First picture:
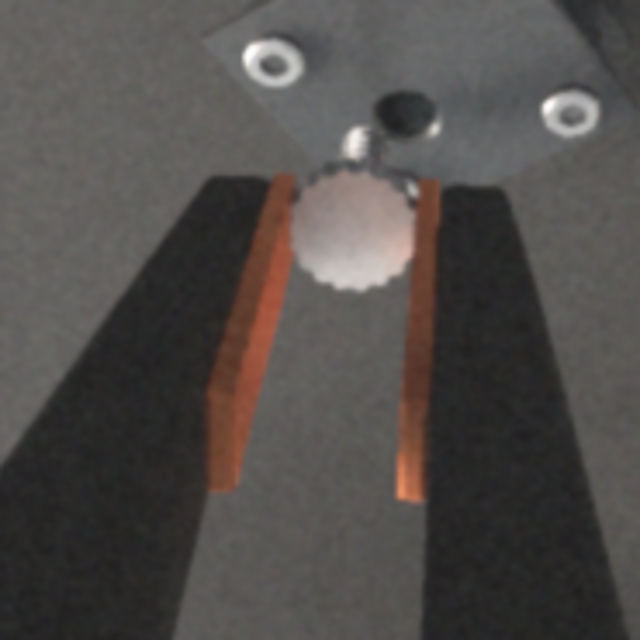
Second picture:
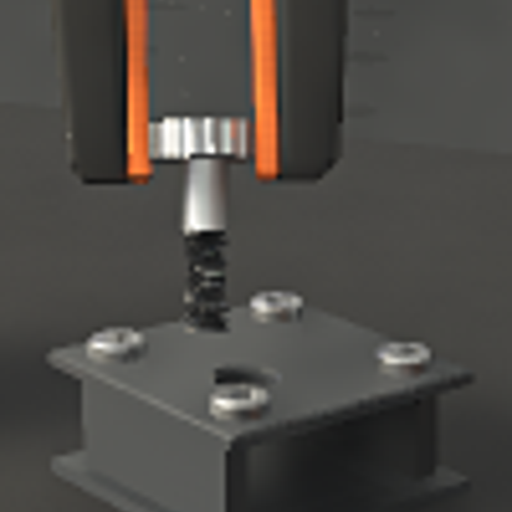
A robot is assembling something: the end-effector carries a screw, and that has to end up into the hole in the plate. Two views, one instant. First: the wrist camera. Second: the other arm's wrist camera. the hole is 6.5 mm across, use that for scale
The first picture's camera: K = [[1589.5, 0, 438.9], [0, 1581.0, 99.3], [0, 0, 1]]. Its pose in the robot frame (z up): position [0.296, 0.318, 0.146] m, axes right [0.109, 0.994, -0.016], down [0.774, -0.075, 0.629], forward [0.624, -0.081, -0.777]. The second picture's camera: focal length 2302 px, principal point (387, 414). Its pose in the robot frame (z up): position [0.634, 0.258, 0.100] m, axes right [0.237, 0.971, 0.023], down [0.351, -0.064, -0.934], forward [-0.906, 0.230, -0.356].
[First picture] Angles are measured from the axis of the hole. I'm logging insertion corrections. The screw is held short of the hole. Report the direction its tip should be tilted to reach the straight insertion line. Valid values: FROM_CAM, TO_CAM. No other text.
TO_CAM
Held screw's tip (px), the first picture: (367, 146)
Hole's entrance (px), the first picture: (407, 117)
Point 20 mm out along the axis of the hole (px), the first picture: (400, 247)
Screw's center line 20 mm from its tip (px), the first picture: (354, 222)
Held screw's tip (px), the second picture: (208, 332)
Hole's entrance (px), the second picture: (246, 376)
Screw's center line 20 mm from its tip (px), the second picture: (203, 145)
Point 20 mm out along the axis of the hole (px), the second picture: (246, 197)
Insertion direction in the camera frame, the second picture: [-0.02, 0.93, 0.36]
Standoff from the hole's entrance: 5 mm
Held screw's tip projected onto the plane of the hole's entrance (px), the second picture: (208, 376)
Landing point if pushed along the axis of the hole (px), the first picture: (369, 116)
